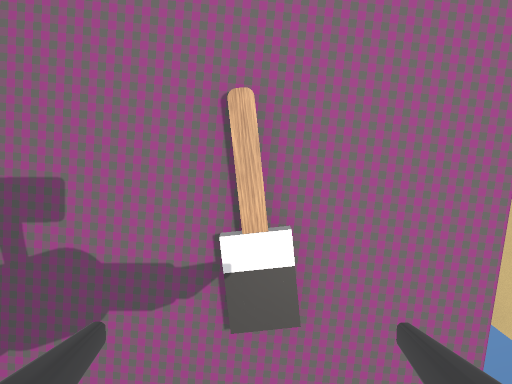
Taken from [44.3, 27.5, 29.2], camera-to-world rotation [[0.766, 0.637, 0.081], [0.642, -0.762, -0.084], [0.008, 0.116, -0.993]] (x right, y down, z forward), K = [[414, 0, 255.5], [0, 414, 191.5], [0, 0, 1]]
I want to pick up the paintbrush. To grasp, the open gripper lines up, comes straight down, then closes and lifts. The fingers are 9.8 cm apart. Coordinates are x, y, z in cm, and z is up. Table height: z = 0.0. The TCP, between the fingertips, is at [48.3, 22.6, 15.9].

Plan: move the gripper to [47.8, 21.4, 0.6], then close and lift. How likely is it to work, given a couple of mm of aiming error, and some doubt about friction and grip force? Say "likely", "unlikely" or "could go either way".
likely

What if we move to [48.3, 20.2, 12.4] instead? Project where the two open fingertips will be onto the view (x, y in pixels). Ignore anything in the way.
[100, 335] and [331, 336]

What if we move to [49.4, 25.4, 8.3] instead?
[207, 238] and [397, 239]

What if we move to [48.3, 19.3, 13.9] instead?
[71, 371] and [322, 371]

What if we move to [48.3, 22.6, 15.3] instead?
[112, 324] and [391, 325]

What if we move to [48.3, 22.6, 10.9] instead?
[144, 282] and [358, 283]

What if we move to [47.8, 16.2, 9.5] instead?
[64, 361] and [259, 361]
